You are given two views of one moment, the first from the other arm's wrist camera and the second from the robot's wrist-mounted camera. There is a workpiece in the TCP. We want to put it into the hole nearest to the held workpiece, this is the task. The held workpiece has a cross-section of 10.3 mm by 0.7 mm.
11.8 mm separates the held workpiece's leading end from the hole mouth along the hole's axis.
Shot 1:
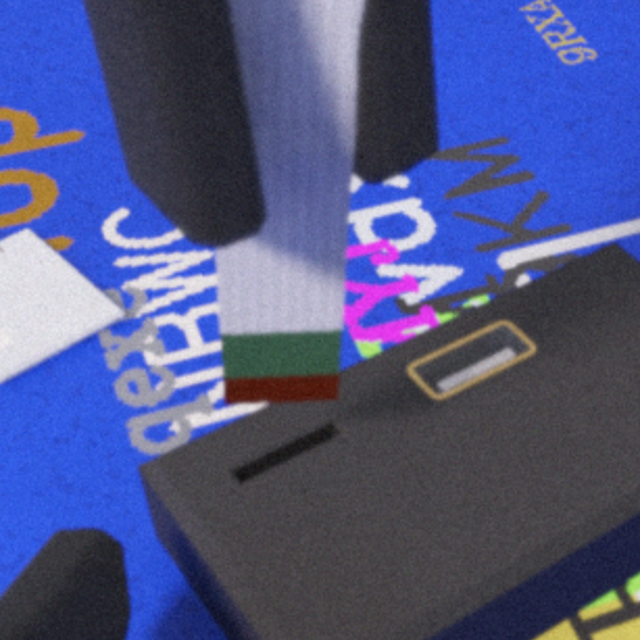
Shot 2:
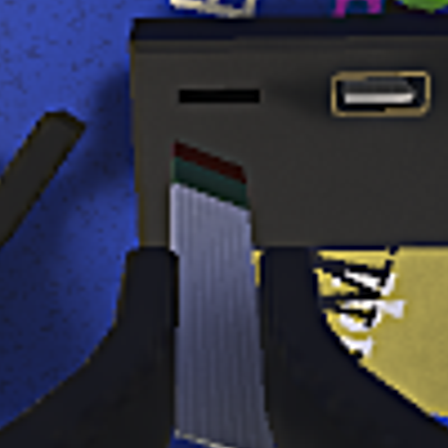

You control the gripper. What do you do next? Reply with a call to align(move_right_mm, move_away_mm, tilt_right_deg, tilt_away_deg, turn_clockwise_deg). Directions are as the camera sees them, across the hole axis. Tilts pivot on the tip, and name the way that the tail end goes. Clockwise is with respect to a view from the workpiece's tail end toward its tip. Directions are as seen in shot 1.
align(-0.1, 4.5, -5, 8, -27)
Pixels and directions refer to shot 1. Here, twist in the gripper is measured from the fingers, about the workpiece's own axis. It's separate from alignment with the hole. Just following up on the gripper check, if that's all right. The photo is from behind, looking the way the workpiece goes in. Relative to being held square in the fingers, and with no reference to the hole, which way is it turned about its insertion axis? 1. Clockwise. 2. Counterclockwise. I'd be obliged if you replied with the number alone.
1
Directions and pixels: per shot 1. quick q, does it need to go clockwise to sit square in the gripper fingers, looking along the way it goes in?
no
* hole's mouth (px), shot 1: [287, 449]
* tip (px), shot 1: [281, 399]
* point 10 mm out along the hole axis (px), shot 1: [277, 379]
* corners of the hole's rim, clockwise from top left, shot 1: [231, 469], [331, 419], [342, 431], [241, 481]
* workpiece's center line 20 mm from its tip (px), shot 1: [282, 248]
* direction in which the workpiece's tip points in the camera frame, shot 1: [-0.14, 0.59, 0.79]
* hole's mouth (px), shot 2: [220, 97]
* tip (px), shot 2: [208, 156]
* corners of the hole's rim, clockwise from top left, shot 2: [179, 91], [260, 89], [260, 102], [179, 104]
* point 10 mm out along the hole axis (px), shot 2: [221, 122]
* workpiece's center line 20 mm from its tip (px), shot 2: [213, 246]
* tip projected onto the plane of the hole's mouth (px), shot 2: [208, 124]
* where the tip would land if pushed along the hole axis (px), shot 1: [292, 483]
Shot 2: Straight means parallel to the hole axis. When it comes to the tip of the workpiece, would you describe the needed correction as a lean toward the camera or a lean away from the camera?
Away
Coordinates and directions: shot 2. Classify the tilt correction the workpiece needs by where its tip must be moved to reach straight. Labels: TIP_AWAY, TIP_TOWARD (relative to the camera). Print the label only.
TIP_AWAY
